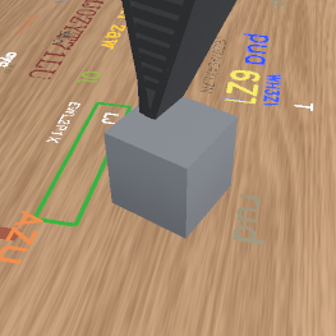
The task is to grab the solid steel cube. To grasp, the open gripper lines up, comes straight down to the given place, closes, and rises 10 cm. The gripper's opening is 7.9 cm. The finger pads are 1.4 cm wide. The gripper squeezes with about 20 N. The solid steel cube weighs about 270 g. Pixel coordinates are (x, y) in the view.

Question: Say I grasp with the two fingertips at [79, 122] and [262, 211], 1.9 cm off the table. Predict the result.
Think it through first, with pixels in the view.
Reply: Way in: clear.
The fingers overlap it by 1.3 cm from their tips.
Width at the pads: 3.2 cm
Once gripped, the pads press on it head-on.
Weight: about 270 g
Center of mass: [172, 161], 0.5 cm horizontally from the middle of where it's gripped
The pads can hold that.
Answer: It's held firmly, and lifts cleanly.
